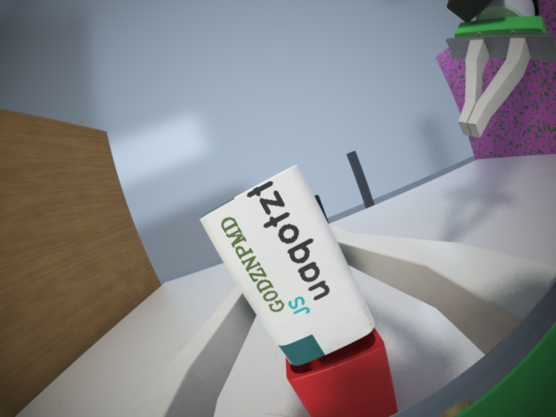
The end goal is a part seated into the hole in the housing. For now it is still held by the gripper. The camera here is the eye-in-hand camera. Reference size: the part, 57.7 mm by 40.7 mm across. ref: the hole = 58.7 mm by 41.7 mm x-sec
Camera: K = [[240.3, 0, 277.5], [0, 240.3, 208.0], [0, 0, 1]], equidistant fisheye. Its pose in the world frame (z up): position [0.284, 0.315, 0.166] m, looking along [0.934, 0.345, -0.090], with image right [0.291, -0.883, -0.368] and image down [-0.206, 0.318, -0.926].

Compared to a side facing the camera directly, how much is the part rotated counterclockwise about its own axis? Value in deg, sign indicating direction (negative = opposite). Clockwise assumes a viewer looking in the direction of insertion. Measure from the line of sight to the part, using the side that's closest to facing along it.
-6
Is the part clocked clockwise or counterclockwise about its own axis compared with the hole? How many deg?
clockwise, 1 degree
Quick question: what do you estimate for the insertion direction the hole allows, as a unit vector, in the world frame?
[0.00, 0.00, -1.00]
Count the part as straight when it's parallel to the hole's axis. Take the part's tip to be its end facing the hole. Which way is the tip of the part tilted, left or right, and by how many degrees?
Right, 7 degrees
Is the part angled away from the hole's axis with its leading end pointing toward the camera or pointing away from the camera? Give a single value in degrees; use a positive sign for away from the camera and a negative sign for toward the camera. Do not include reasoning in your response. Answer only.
-1
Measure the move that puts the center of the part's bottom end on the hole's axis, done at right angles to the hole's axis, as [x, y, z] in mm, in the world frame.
[2.4, 2.8, 0.0]
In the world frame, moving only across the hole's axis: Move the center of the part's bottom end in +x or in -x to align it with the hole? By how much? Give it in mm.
+x, 2 mm
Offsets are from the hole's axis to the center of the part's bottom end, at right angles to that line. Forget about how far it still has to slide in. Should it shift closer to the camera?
No
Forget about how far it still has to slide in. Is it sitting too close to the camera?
Yes
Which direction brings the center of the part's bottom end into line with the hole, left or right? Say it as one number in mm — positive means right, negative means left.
-2
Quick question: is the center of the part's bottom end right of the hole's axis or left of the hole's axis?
right
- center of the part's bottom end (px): [324, 317]
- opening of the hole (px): [324, 327]
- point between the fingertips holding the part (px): [294, 258]
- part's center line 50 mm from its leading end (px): [277, 234]
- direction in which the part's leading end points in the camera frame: [0.47, 0.88, 0.07]
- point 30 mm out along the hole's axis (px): [306, 282]
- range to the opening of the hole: 13.6 cm
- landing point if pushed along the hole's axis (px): [328, 329]
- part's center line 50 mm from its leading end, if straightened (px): [289, 229]
